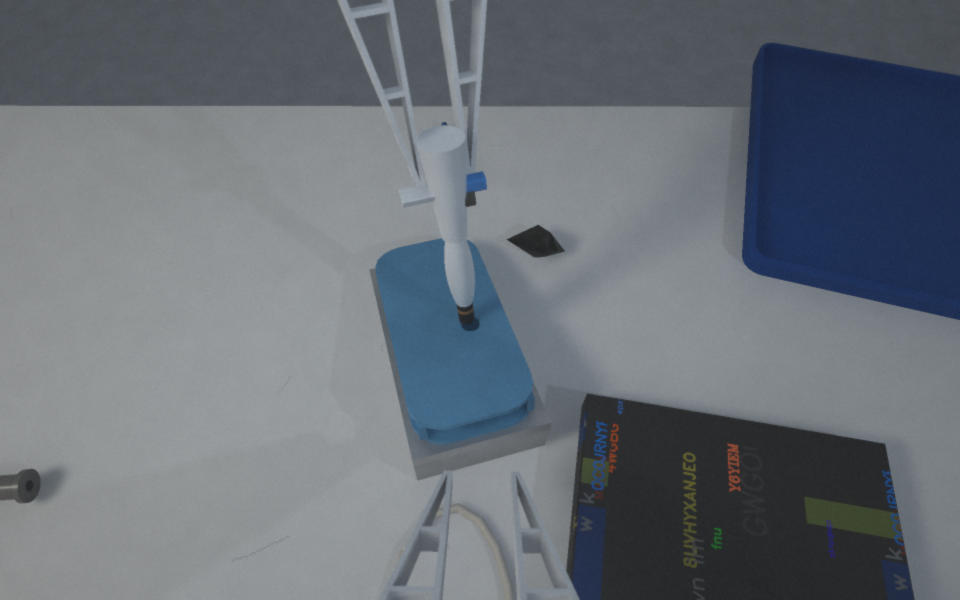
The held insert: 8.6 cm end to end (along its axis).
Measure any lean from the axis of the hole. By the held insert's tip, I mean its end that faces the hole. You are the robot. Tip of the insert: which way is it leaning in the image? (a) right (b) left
a

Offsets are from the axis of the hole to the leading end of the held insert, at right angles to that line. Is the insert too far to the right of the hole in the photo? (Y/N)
N

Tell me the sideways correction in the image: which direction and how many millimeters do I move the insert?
Right, 1.4 mm

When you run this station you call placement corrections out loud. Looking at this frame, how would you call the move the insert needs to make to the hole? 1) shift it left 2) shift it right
2

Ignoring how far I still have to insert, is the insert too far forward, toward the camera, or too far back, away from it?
It's too far back.

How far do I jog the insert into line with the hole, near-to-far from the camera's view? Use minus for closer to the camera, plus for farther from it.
-1.9 mm
